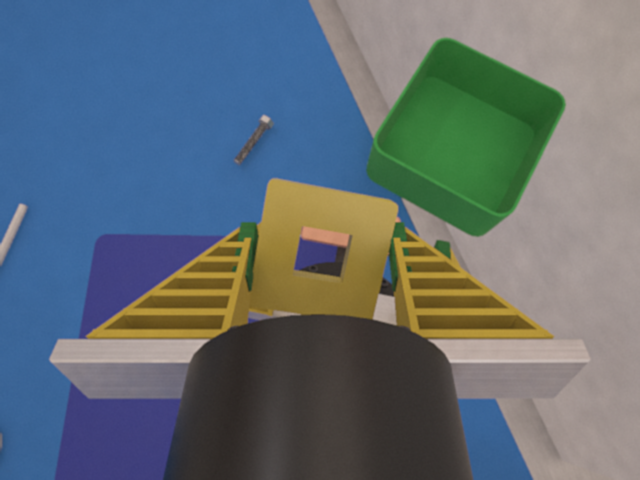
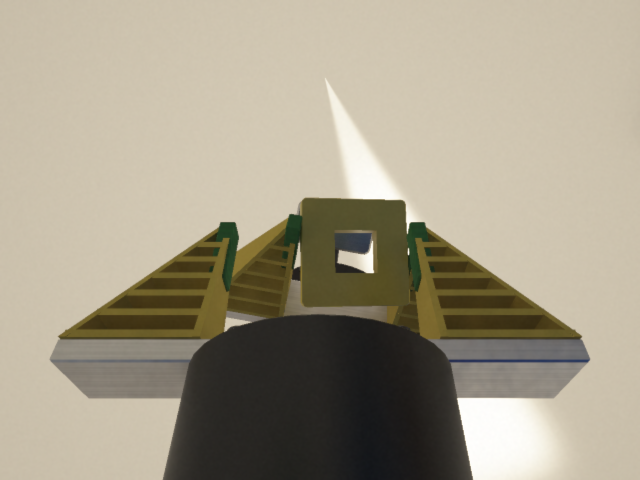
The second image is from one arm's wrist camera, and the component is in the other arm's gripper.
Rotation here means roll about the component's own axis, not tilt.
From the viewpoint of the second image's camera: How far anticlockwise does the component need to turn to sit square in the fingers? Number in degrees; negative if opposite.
-11
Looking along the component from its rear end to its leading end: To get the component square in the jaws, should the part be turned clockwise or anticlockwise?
Anticlockwise
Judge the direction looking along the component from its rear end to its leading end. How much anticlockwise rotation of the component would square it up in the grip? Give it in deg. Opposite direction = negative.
11
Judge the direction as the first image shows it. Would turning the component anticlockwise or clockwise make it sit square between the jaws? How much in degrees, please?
11 degrees anticlockwise
